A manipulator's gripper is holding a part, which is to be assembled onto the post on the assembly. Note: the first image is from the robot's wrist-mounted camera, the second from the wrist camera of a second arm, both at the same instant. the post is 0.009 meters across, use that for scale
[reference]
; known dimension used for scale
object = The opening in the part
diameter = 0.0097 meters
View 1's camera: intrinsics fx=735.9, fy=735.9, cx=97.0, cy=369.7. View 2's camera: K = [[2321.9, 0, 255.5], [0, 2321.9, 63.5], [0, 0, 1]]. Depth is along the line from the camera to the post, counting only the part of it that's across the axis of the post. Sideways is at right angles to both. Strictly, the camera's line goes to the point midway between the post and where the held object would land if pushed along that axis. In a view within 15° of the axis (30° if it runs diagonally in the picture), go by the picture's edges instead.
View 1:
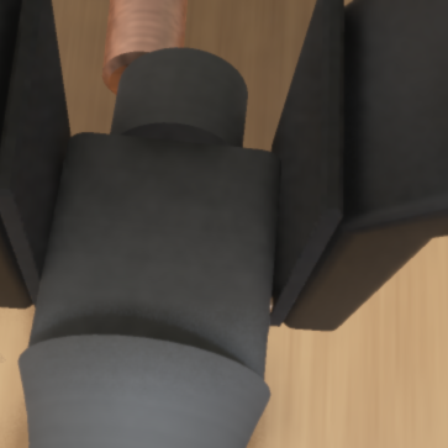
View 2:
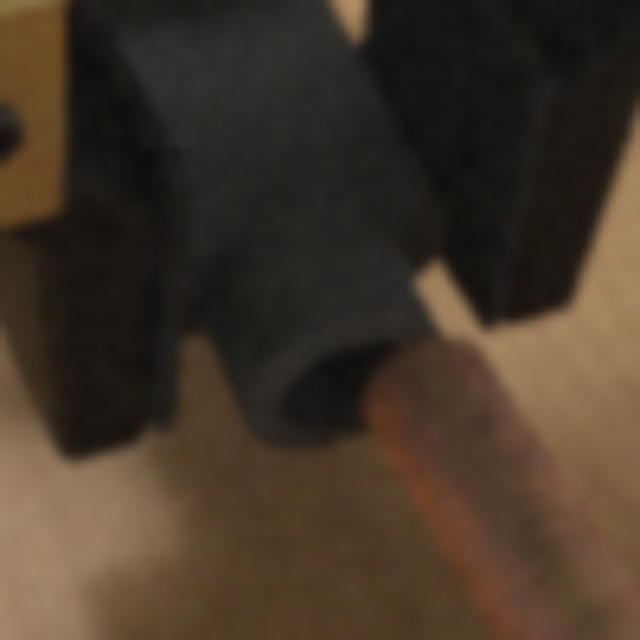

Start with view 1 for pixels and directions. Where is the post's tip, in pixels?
(141, 84)
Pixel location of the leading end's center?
(182, 93)
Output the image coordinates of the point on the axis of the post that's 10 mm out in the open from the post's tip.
(133, 164)
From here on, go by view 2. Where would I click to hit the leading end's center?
(347, 386)
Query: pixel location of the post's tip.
(417, 374)
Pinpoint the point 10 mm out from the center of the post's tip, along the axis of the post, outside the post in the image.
(351, 270)
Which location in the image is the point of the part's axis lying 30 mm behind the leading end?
(194, 64)
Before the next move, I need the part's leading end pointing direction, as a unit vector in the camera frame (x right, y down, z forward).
[0.35, 0.71, -0.61]
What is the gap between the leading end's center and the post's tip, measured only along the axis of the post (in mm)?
1 mm
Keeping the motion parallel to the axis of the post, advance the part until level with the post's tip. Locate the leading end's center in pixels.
(353, 396)
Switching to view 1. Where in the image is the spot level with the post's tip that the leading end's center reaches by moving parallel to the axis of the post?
(183, 87)
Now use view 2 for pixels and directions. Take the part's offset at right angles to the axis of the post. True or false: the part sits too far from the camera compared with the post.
False
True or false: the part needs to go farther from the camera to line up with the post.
True
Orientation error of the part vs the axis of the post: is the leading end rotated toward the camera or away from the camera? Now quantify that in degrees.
away, 3°
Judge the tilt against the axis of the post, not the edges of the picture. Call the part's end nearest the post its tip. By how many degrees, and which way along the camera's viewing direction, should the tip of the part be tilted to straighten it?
3° toward the camera
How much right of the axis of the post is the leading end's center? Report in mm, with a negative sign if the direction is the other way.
-4
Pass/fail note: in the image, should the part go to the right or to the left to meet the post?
To the right
